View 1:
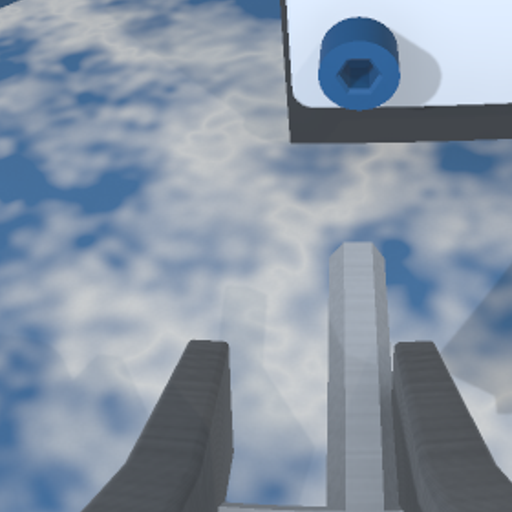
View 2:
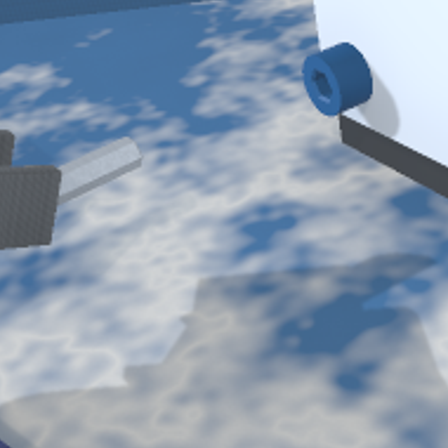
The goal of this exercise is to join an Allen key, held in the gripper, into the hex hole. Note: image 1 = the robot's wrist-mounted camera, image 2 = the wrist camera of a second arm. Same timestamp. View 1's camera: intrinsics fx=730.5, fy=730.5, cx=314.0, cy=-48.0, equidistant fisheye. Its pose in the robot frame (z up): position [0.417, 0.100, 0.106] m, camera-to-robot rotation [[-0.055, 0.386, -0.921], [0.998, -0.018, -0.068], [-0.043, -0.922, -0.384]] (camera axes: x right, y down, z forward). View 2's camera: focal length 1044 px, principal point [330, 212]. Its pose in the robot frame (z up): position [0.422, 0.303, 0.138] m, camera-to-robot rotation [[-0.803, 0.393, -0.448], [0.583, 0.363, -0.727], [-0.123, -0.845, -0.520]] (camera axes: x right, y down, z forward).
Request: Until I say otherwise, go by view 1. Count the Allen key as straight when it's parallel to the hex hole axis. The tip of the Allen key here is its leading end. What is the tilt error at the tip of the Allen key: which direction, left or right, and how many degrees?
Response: Left, 2°

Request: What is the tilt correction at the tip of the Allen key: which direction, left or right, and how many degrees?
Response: Right, 2°

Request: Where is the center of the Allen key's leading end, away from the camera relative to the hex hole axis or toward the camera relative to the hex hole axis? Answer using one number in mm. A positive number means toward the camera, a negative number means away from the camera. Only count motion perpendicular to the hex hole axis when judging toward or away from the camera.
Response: +3.2

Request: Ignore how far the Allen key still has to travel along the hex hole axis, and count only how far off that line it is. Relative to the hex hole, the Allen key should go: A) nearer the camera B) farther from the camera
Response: B
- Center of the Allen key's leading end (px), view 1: [356, 255]
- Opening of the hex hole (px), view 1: [359, 76]
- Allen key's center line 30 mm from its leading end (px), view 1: [361, 447]
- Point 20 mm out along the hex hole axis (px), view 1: [358, 137]
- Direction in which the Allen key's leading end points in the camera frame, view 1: [0.02, -0.41, 0.91]
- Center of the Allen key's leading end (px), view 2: [135, 150]
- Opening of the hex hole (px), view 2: [321, 86]
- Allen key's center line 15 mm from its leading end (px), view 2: [76, 178]
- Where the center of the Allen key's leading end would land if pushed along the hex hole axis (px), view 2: [319, 74]
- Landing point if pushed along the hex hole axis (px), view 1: [358, 63]
